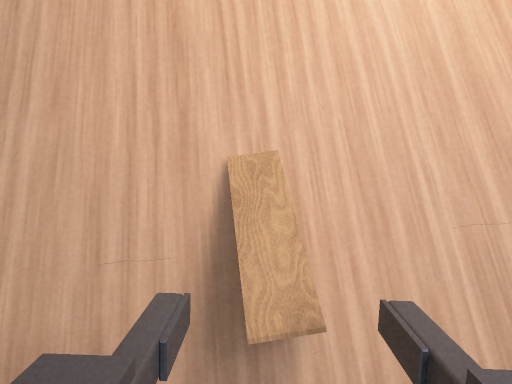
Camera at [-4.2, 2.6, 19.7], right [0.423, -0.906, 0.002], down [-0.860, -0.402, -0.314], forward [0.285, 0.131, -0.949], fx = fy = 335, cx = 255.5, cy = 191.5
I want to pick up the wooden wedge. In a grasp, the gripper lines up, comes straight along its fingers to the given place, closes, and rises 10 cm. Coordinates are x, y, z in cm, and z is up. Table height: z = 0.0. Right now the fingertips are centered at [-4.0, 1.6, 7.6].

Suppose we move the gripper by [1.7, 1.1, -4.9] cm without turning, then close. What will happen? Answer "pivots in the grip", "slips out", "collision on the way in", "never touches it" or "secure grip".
secure grip

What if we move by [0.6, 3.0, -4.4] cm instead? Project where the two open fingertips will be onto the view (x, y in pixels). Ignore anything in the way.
[157, 267] and [290, 272]

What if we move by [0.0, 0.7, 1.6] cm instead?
[161, 299] and [375, 306]

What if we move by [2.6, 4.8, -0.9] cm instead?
[119, 194] and [277, 199]

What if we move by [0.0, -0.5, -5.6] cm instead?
[219, 310] and [348, 315]

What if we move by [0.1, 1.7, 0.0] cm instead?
[149, 283] and [333, 289]

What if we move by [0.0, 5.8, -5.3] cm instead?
[110, 256] and [234, 260]

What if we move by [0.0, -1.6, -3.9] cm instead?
[238, 322] and [381, 327]

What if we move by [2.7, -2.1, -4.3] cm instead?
[272, 271] and [406, 275]
